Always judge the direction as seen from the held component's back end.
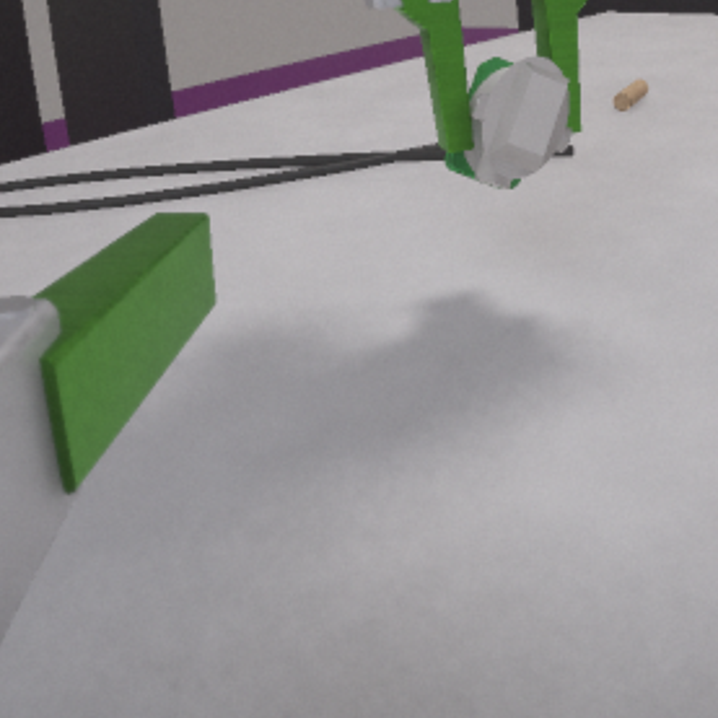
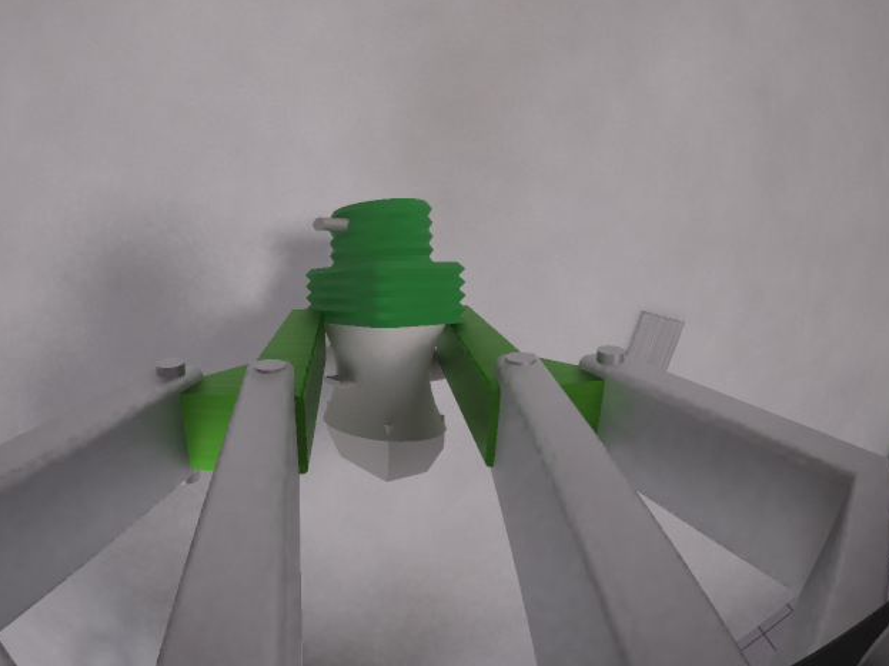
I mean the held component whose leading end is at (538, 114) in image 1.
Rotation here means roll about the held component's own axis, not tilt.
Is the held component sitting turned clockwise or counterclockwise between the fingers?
Counterclockwise
